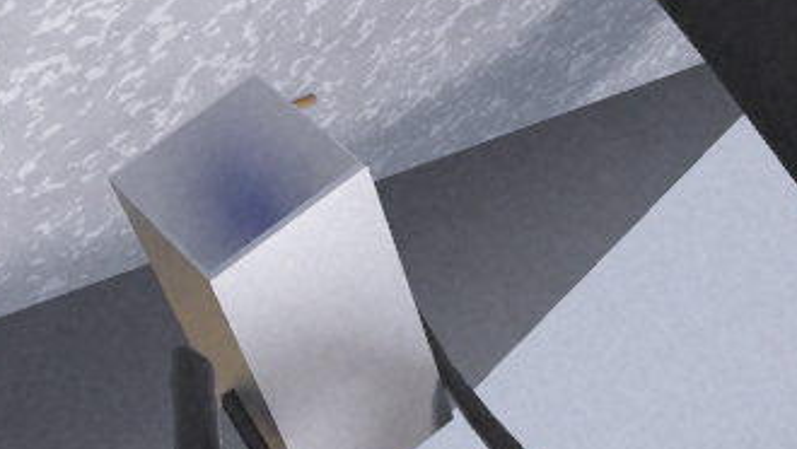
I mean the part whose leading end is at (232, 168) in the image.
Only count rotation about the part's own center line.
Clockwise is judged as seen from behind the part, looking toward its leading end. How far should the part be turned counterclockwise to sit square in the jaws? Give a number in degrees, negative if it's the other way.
5.4
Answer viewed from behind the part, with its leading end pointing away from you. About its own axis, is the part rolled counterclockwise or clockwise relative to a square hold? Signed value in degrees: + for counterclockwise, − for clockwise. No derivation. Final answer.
-5.4
